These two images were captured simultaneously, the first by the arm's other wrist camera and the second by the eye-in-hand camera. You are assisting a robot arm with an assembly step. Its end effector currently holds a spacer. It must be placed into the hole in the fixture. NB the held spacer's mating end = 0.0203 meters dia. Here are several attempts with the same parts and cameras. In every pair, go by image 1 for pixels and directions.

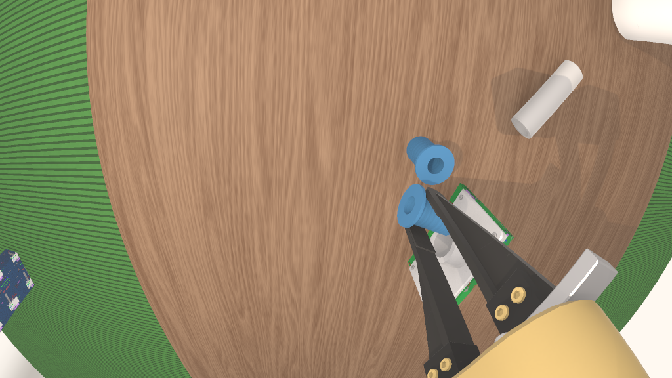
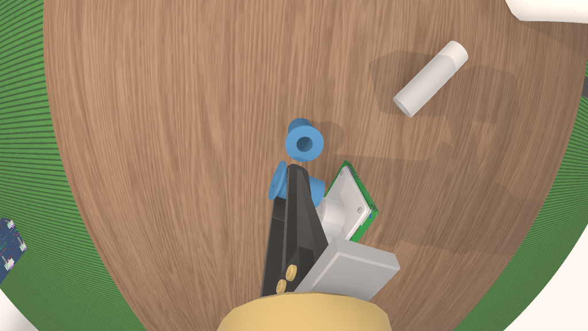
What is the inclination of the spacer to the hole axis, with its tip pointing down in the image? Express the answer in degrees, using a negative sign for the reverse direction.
0
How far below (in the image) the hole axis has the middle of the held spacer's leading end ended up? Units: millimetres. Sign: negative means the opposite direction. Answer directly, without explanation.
-15.4
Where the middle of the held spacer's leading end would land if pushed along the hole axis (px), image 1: (457, 223)
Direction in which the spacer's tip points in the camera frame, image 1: [0.91, 0.34, 0.24]

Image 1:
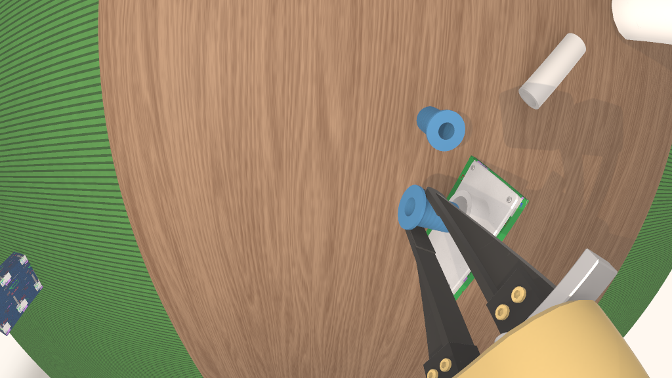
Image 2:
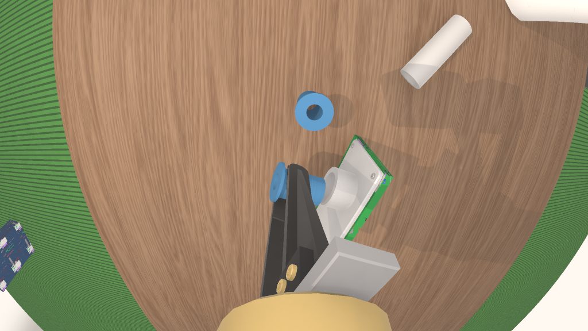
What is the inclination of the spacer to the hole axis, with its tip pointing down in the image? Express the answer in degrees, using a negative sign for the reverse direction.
-4
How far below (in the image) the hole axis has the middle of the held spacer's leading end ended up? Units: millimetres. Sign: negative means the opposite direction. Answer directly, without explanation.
5.8
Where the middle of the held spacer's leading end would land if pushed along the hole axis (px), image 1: (456, 219)
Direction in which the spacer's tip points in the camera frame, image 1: [0.93, 0.25, 0.27]

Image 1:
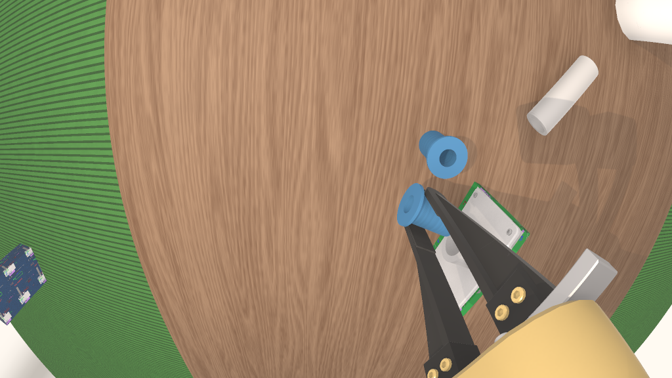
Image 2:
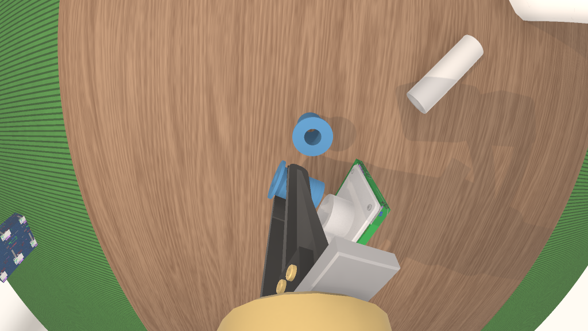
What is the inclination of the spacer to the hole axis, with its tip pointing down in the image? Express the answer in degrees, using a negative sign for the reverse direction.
0
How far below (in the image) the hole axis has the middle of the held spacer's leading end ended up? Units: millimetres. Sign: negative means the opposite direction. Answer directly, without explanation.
-9.8
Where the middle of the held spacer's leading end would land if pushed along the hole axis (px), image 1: (458, 225)
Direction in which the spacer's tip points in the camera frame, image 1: [0.91, 0.37, 0.16]
